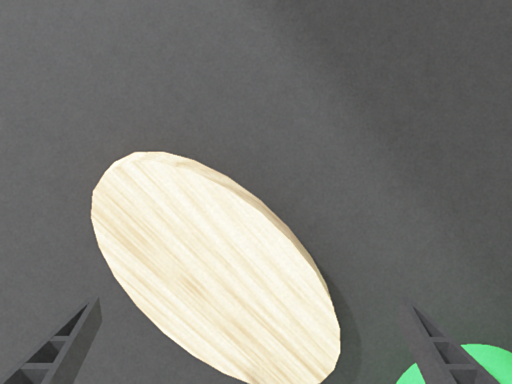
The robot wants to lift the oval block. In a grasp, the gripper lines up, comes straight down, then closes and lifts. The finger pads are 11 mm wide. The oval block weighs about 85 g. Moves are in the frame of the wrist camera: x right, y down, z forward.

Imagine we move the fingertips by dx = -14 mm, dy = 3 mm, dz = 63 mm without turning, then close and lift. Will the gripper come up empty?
No.

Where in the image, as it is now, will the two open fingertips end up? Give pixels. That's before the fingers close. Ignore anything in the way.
[117, 280] and [330, 281]

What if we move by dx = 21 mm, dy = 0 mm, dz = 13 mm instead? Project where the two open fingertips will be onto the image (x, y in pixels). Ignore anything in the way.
[167, 299] and [441, 300]

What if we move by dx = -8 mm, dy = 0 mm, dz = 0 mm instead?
[77, 308] and [376, 309]

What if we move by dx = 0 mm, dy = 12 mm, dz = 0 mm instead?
[100, 341] and [399, 342]

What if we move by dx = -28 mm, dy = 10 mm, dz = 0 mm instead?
[21, 336] and [320, 337]

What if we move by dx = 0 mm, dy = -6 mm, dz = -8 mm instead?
[91, 298] and [407, 299]

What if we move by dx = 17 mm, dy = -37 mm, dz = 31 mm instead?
[165, 201] and [414, 203]

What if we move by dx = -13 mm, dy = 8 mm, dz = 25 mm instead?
[90, 312] and [348, 313]

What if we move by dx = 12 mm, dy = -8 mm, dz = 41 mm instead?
[161, 266] and [396, 267]
